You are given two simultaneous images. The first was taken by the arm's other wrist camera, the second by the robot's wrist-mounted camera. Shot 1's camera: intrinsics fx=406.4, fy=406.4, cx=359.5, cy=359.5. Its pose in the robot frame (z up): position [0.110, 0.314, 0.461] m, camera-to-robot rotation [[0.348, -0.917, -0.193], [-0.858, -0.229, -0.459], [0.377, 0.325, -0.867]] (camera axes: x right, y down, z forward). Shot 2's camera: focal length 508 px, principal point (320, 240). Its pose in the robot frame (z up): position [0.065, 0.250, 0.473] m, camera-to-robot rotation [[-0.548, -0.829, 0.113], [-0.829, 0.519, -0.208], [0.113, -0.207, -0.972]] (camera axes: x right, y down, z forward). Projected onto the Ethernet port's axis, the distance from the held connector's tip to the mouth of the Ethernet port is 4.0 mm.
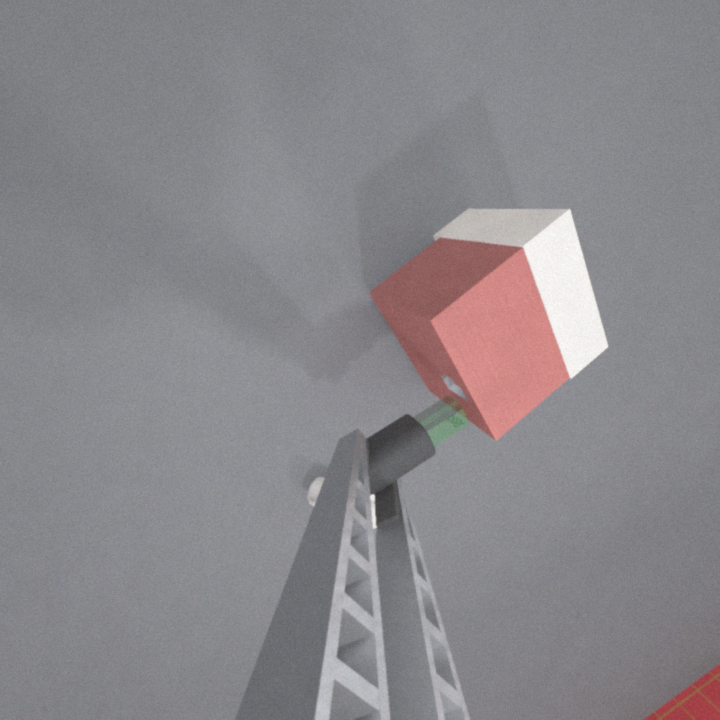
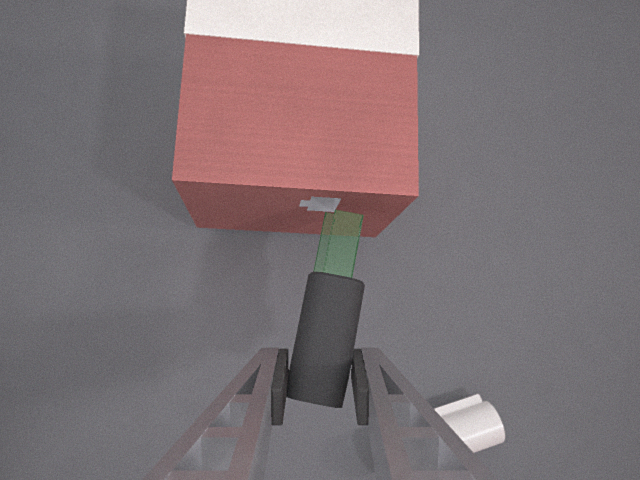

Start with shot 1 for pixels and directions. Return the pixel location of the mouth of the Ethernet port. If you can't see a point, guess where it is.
(454, 388)
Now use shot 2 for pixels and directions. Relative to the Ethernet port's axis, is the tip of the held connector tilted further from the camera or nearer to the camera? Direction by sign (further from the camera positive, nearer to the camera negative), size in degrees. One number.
1
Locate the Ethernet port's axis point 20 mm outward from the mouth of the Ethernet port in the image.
(320, 286)
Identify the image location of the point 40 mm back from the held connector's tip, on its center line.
(315, 391)
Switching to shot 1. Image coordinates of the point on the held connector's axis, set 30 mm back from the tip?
(384, 456)
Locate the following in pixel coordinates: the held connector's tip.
(457, 410)
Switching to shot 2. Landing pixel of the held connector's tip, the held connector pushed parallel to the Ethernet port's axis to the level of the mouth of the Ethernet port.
(348, 202)
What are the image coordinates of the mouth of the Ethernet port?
(323, 204)
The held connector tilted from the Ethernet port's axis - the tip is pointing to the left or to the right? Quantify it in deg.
right, 9 degrees
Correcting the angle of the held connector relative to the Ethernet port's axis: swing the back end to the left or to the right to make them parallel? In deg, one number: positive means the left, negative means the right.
-9
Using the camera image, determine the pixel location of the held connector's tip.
(348, 218)
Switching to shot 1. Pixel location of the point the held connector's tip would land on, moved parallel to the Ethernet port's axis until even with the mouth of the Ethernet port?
(466, 402)
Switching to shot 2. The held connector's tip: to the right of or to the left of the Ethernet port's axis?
right
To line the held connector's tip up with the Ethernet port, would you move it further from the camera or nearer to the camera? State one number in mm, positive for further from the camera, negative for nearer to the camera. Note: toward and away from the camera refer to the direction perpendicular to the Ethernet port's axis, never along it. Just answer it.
2.6
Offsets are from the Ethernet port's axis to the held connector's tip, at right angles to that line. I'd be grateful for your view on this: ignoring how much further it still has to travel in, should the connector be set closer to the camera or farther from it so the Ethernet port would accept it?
farther
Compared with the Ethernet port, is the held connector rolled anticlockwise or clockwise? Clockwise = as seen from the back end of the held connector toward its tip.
anticlockwise
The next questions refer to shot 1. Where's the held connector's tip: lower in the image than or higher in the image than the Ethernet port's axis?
lower
